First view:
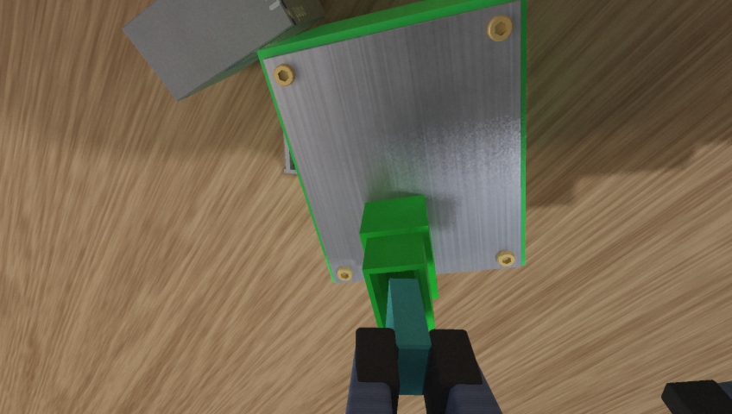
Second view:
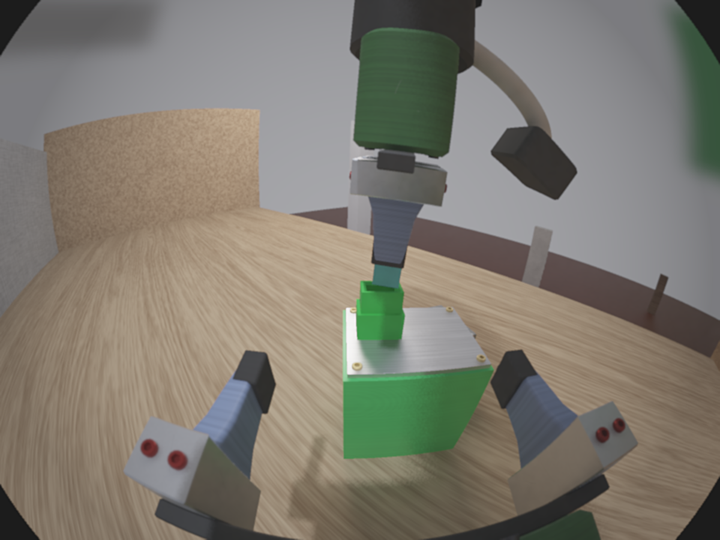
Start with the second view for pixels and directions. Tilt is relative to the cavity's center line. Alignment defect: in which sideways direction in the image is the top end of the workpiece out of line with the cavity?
Right
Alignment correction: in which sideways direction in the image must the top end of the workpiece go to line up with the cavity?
Left
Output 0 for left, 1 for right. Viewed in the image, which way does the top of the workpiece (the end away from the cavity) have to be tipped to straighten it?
0
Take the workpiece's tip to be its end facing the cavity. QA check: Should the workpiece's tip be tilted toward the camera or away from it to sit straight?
The tip should be tilted 5.9° toward the camera.
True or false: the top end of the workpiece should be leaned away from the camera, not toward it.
True
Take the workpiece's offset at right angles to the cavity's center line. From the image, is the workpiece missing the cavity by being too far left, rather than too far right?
No
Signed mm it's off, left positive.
-2.4 mm
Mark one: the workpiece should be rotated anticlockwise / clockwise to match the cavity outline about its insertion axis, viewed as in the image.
anticlockwise
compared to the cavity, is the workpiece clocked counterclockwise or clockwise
clockwise
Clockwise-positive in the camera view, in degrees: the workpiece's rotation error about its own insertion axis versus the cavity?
13.5°
